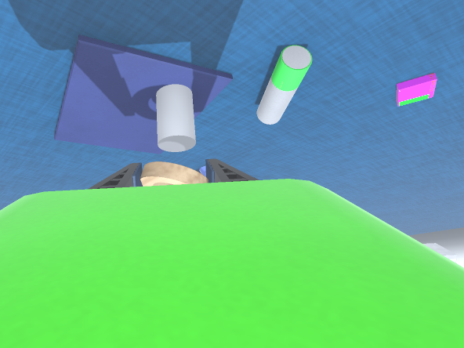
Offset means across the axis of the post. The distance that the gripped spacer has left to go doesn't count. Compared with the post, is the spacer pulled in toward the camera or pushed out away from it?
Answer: Pushed out
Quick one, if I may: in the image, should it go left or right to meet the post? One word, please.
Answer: right
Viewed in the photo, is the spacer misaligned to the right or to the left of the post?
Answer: Left
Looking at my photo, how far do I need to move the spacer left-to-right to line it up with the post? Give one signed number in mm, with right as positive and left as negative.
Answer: +0.9 mm
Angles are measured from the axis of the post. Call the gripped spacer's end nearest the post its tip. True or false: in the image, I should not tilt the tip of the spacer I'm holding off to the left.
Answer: False
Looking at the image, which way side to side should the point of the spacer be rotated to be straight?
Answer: Left
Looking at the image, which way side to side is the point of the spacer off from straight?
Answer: Right
